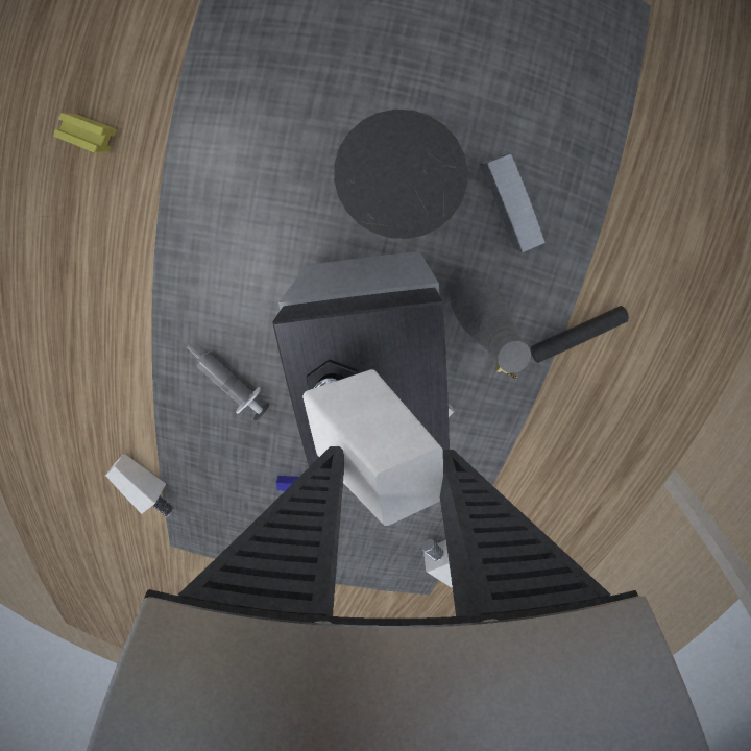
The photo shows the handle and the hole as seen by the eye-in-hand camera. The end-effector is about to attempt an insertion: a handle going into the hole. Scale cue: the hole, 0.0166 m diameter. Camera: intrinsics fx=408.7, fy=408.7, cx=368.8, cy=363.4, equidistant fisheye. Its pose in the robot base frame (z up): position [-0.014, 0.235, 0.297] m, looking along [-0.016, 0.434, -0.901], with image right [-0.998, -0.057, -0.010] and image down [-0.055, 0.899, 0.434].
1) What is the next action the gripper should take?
Tilt the handle's rear end 24.5° to the left and 9.8° away from the viewer, pivoting on its tip. Move the handle 3 mm to the right and 1 mm toward the viewer. Then slide it straight in.
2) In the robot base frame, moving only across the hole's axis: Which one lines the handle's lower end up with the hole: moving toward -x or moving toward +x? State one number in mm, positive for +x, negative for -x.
-3
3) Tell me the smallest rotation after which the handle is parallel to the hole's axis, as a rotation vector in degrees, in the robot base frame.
[-5, 26, 0]
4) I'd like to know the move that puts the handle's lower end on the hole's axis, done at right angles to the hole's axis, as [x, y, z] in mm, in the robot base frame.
[-2.8, -0.5, 0.0]
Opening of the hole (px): (333, 388)
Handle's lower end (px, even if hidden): (327, 392)
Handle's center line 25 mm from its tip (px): (347, 415)
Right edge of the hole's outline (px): (350, 391)
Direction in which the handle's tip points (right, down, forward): [-0.43, -0.33, 0.84]
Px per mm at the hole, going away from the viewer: 1.8
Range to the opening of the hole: 20.0 cm
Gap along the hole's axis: 3 mm
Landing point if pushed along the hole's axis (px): (327, 389)
